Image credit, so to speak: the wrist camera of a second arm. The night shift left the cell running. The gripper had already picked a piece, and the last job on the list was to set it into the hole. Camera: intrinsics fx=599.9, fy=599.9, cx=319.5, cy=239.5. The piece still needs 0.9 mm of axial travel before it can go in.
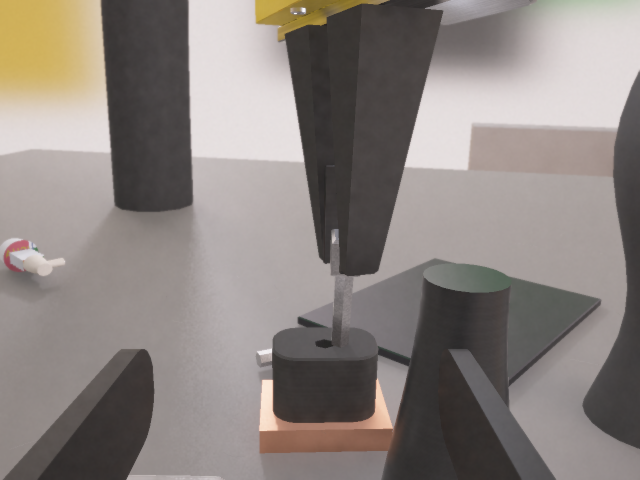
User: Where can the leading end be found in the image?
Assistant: (339, 341)
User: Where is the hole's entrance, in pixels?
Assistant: (324, 343)
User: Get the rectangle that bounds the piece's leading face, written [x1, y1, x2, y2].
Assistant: [331, 336, 348, 347]
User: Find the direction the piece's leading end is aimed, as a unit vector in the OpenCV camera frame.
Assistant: [-0.04, 0.88, 0.47]
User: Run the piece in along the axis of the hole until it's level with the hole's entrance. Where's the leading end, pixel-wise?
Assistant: (339, 343)
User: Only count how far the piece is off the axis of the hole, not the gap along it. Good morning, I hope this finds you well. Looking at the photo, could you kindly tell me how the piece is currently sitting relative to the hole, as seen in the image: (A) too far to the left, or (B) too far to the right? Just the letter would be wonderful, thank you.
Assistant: B
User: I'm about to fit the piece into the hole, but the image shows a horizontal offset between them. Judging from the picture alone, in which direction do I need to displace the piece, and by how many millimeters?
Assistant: Left, 5.5 mm.
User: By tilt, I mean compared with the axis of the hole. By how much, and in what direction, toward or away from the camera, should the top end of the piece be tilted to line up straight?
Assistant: 12° away from the camera
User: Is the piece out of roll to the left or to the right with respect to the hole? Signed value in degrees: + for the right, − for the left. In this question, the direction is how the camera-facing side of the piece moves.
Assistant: -2
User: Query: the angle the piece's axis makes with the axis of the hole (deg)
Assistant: 12
